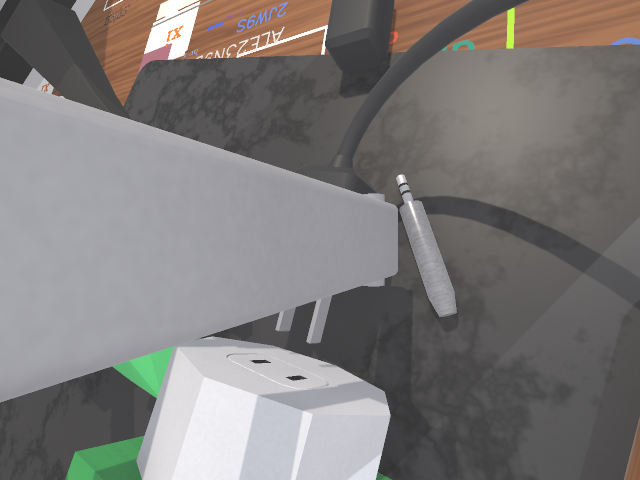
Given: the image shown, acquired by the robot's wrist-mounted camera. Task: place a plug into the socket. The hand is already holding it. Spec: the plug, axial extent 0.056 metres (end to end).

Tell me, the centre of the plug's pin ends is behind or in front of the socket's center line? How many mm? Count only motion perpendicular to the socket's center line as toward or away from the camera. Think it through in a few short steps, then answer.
Leading end at [297, 336], socket at [278, 369]
Gap along the axis ≈ 7.2 mm
Pushed straight in, it lands at [291, 358]
Its miss has a component of 13.6 px away from the viewer
Scale that way ≈ 0.73 px/mm
Offset = 13.6 / 0.73 = 18.6 mm
So: 18.6 mm behind
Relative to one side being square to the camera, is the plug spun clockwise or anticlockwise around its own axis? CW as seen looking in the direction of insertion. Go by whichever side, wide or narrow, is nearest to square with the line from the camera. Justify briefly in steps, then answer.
Across its leading end, its midline runs from [280, 330] to [315, 343]
Square to the camera, that would run from [276, 331] to [318, 342]
So it's rolled about 32° clockwise
So: clockwise
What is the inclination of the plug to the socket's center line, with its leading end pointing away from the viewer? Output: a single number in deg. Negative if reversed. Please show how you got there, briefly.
If it were straight, the plug would be seen about 82° from end-on
It's seen about 79° from end-on
Its tail end leans 82 - 79 = 3° toward the viewer, so its leading end points away from the viewer
So: 3
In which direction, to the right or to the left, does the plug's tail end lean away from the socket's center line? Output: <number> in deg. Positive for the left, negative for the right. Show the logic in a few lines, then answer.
Leading end at [297, 336]
50 mm back along its center line: [334, 192]
If it were straight, that would be at [337, 194]
The difference has a component of 3.6 px to the left
At about 2.9 px/mm, that's 3.6 / 2.9 = 1.2 mm
Its tail end leans asin(1.2 / 50) = 1° that way, so its leading end points to the right
So: 1
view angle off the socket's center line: 77°
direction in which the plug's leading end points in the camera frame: [-0.25, 0.97, -0.09]
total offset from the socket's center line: 18.8 mm
